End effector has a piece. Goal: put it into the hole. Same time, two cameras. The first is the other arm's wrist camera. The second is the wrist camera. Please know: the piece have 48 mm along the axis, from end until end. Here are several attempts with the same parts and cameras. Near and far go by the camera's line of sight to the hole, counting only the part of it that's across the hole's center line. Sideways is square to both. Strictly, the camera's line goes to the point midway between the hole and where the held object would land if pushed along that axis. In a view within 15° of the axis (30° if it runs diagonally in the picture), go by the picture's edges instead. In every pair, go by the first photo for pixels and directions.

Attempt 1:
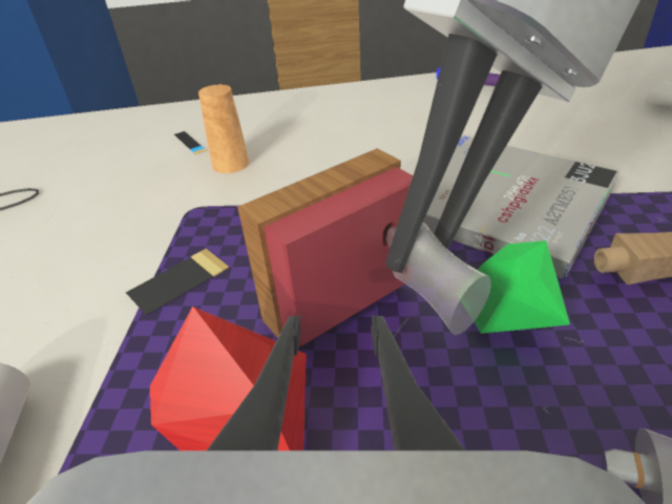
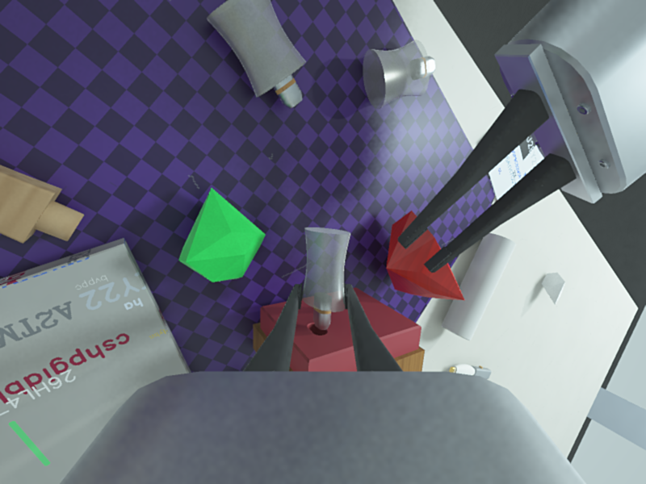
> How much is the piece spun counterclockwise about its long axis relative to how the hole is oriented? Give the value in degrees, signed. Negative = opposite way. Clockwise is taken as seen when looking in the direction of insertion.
-3.6

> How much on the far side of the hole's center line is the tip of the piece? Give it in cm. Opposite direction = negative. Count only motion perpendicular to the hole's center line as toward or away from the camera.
-0.2
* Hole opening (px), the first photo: (389, 235)

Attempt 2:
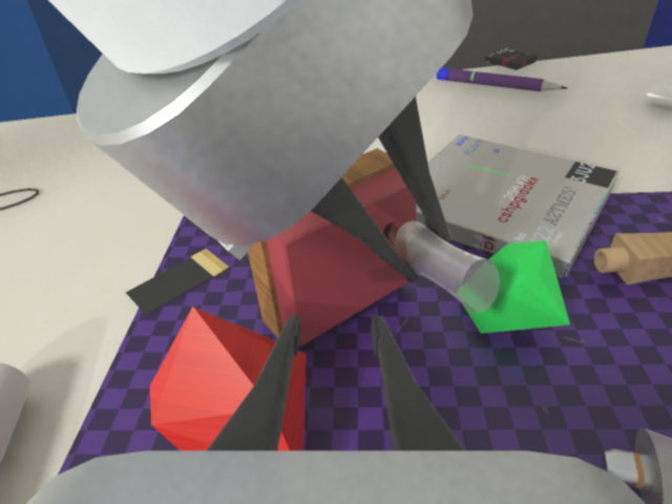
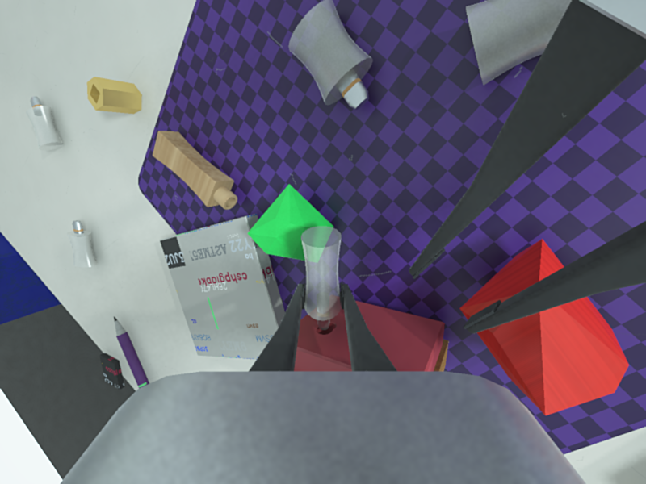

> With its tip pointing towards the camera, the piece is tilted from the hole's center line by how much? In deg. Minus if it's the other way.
-2.9

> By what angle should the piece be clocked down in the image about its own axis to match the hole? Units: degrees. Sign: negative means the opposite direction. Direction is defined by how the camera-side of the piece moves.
-29.3

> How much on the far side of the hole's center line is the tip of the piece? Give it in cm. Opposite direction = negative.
0.1
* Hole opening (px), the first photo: (389, 235)

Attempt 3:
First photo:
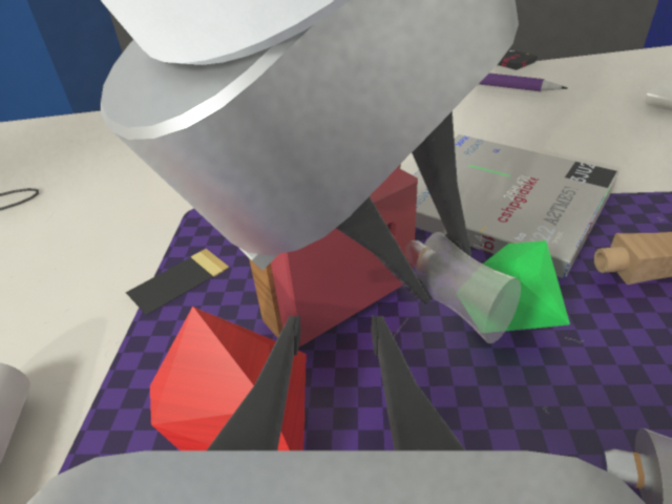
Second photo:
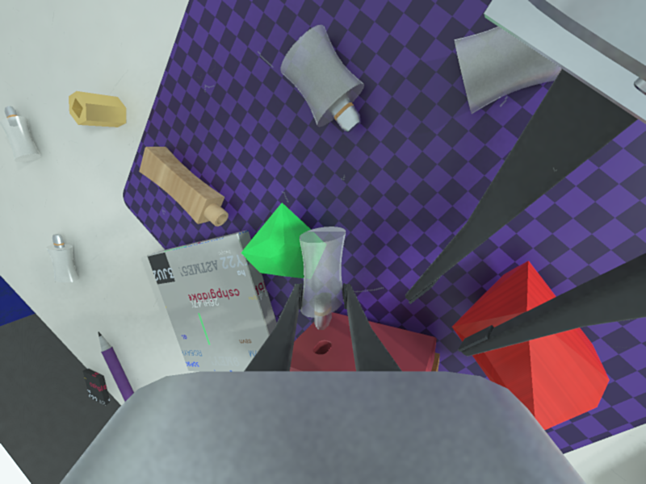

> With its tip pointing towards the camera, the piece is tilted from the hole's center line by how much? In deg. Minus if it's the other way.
-0.1

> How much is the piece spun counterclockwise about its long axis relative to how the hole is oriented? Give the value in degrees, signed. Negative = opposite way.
0.0

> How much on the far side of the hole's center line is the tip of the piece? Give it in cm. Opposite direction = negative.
0.0
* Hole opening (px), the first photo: (389, 235)

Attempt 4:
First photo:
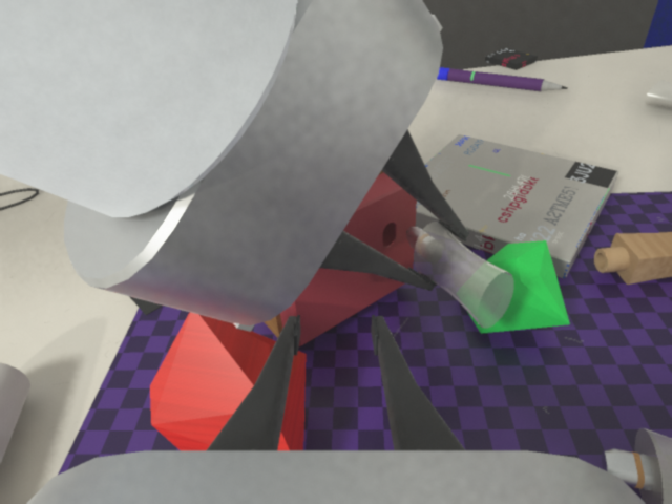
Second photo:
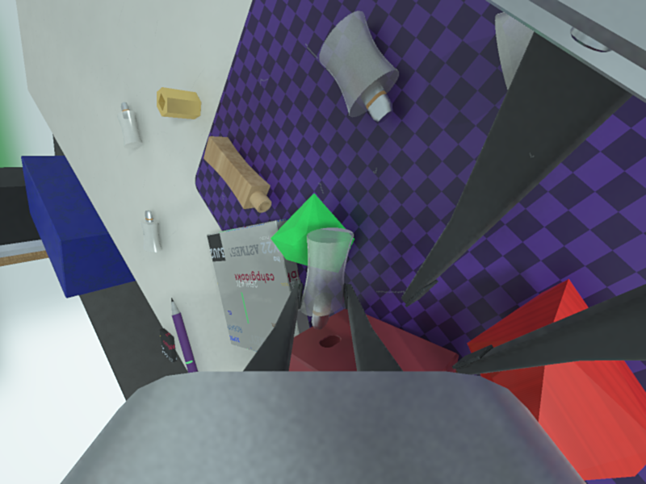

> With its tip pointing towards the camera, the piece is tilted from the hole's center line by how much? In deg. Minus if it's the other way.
-0.2

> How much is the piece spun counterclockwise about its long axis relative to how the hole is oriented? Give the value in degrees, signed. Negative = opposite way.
13.0

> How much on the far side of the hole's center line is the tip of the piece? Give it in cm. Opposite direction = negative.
0.2
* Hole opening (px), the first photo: (389, 235)

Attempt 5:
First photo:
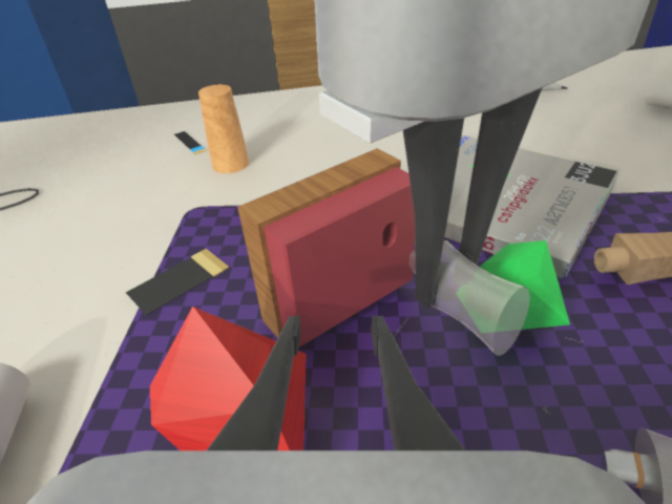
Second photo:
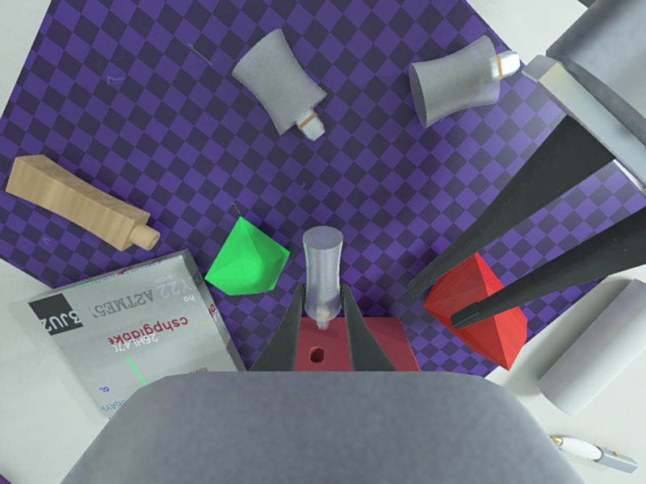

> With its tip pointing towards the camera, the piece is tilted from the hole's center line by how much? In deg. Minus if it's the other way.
-1.2

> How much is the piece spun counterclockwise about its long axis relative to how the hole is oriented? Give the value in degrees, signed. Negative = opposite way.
-1.3

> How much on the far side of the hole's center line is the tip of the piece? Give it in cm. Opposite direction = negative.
-0.2
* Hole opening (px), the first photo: (389, 235)
